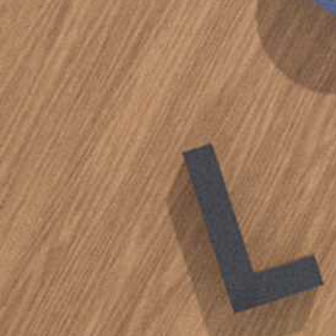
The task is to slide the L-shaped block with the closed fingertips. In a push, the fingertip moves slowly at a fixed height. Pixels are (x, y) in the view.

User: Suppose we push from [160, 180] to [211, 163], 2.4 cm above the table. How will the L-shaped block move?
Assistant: It slides, and turns clockwise by about 15° (seen from above).
